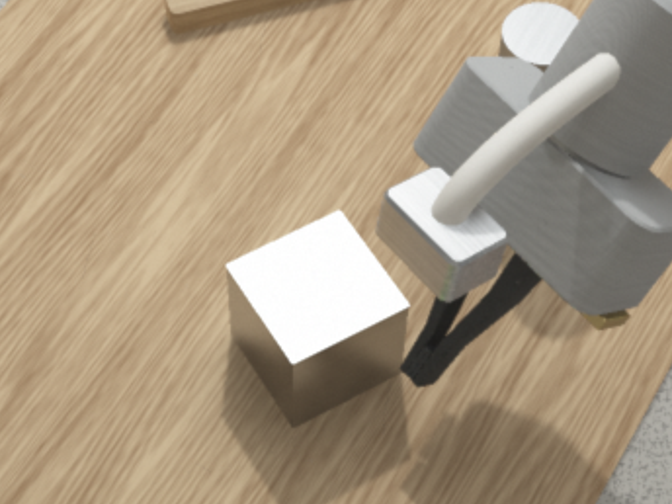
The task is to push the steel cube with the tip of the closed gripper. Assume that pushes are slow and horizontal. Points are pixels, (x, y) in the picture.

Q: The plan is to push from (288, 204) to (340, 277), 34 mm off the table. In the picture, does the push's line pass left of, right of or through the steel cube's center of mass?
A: Right of it

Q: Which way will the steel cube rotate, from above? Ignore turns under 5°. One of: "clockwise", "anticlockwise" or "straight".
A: clockwise
